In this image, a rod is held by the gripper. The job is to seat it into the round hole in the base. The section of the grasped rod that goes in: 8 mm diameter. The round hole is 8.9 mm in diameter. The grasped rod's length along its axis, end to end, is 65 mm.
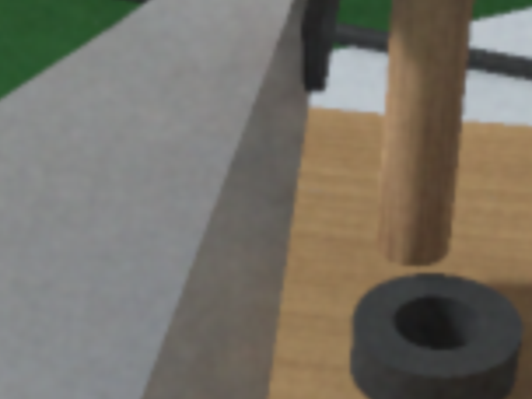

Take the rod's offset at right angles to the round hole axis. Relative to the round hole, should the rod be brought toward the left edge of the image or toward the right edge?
It should be brought toward the right edge.

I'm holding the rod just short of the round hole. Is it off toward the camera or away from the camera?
It's off away from the camera.

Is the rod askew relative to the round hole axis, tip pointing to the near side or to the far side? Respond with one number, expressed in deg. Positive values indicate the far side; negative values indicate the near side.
0

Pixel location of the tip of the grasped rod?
[412, 245]

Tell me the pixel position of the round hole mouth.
[437, 322]

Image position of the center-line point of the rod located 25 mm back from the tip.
[429, 41]

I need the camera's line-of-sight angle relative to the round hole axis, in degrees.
51°

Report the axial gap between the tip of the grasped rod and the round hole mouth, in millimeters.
1 mm

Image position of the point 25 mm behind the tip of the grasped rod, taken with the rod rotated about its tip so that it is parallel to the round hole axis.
[429, 41]

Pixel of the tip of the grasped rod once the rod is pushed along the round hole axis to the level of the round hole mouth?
[411, 256]
